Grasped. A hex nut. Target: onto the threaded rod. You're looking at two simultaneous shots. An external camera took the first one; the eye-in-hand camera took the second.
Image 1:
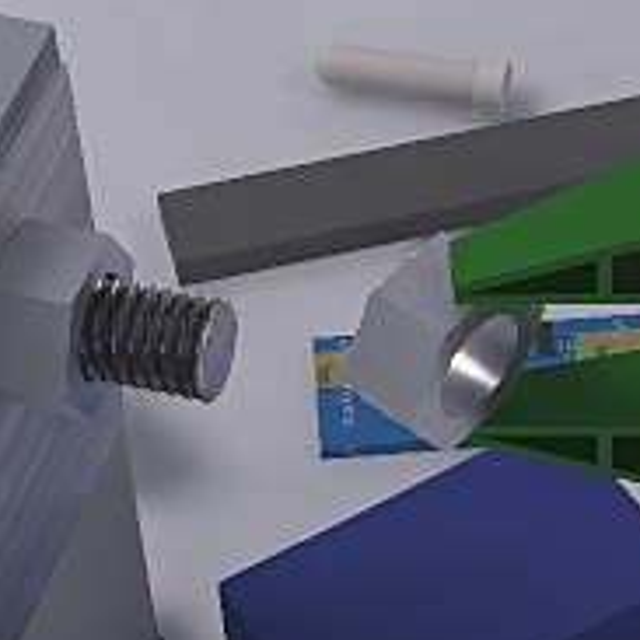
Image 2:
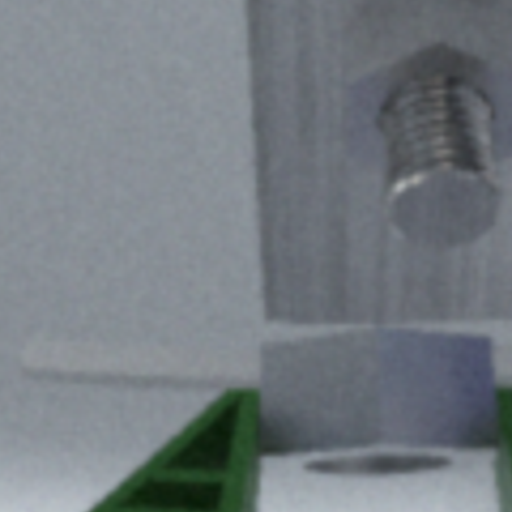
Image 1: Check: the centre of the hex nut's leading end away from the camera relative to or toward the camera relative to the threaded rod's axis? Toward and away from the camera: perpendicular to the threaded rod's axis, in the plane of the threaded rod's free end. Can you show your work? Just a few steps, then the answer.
Image 1: leading end at (407, 320), threaded rod at (220, 353)
Image 2: leading end at (374, 354), threaded rod at (444, 212)
Let g be the gap along the axis, d the offset away from image 1's camera, and s the offset downward in image 1
s ≈ -10.0 mm
In image 1 it looks 25.3 mm out along the axis: 0.96 g + 0.28 d = 25.3
In image 2 it looks -9.5 mm across the axis (right is positive): 0.83 d + 0.56 s = -9.5
Solving: g = 27.7 mm, d = -4.7 mm
Answer: toward

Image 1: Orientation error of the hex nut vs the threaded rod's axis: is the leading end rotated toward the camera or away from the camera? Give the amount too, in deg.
away, 16°

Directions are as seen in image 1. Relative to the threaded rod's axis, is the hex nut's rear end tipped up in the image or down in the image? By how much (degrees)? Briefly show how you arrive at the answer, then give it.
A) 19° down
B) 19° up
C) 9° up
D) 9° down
Leading end at (407, 320)
10 mm back along its center line: (460, 354)
If it were straight, that would be at (474, 333)
The difference has a component of 22.9 px down in the image
At about 7.02 px/mm, that's 22.9 / 7.02 = 3.3 mm
Its rear end leans asin(3.3 / 10) = 19° that way, so its leading end points up in the image
Answer: A
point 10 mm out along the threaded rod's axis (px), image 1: (284, 366)
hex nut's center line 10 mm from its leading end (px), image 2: (377, 435)
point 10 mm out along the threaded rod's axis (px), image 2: (449, 267)
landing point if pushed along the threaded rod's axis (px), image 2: (369, 190)
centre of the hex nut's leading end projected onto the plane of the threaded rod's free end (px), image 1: (225, 284)

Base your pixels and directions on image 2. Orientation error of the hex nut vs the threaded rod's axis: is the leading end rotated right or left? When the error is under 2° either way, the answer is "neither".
neither

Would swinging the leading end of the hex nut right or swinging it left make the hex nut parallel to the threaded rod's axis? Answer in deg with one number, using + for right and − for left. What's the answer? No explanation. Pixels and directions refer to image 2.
-1
